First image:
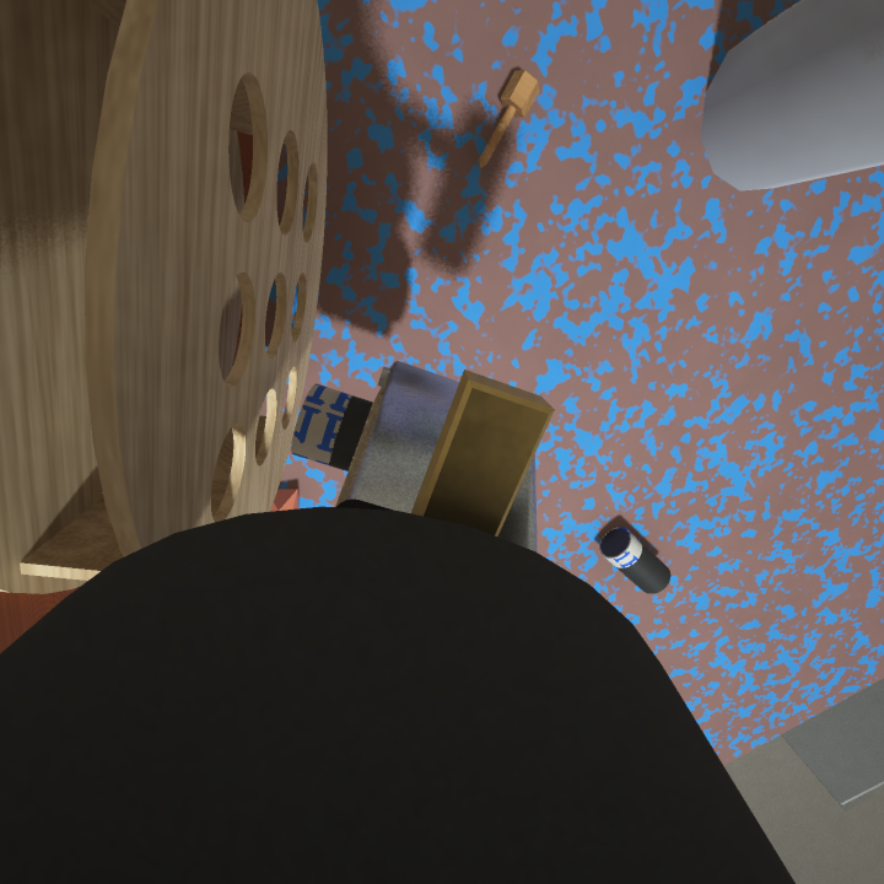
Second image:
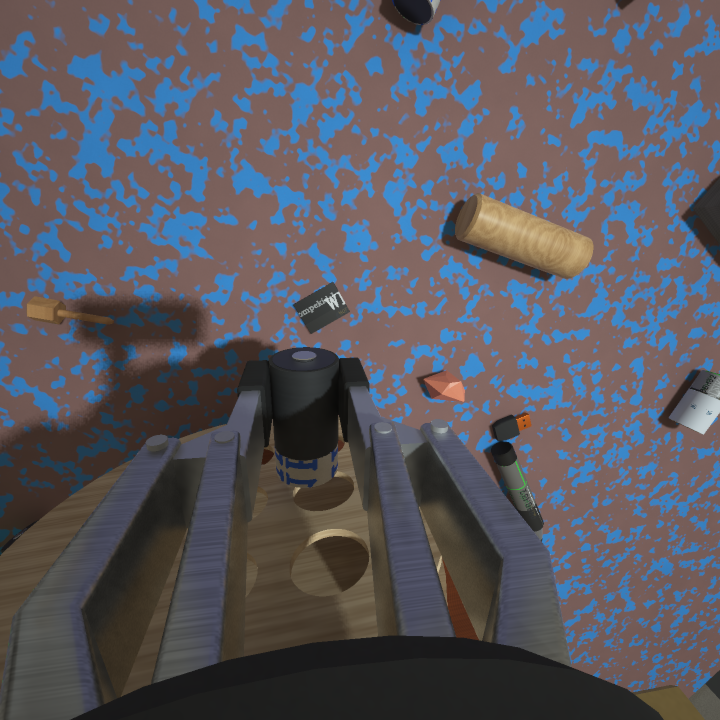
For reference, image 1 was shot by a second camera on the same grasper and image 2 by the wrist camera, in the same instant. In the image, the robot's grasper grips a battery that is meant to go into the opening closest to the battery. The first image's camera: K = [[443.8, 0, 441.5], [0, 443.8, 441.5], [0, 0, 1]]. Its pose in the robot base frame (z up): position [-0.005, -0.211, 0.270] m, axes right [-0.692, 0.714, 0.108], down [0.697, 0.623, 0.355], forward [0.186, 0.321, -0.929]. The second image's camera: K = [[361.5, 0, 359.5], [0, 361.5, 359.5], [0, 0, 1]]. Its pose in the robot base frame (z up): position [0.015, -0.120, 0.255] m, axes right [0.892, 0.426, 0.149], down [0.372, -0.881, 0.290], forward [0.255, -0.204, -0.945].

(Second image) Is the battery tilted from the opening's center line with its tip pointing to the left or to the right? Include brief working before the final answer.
Tip at (307, 467)
50 mm back along its center line: (304, 358)
If it were straight, that would be at (287, 356)
The difference has a component of 15.9 px to the right
At about 2.68 px/mm, that's 15.9 / 2.68 = 5.9 mm
Its back end leans asin(5.9 / 50) = 7° that way, so its tip points to the left
So: Left
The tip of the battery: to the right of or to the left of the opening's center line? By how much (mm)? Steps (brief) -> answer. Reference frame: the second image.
Tip at (307, 467), opening at (323, 489)
Gap along the axis ≈ 12.1 mm
Pushed straight in, it lands at (311, 491)
Its miss has a component of 12.0 px to the left
Scale that way ≈ 2.33 px/mm
Offset = 12.0 / 2.33 = 5.2 mm
So: Left, 5.2 mm
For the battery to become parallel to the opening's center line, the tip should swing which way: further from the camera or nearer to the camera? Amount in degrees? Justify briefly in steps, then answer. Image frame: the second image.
Tip at (307, 467)
50 mm back along its center line: (304, 358)
If it were straight, that would be at (287, 356)
The difference has a component of 3.3 px nearer to the camera
At about 0.73 px/mm, that's 3.3 / 0.73 = 4.5 mm
Its back end leans asin(4.5 / 50) = 5° that way, so its tip points further from the camera
So: Nearer, 5°
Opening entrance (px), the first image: (266, 427)
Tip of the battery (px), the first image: (304, 418)
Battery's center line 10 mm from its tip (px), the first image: (332, 427)
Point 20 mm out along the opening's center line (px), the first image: (325, 436)
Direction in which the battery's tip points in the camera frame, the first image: [-0.94, -0.31, -0.14]
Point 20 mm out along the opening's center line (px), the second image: (316, 449)
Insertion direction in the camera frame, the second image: [0.11, 0.95, 0.31]
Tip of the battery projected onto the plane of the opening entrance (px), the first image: (268, 412)
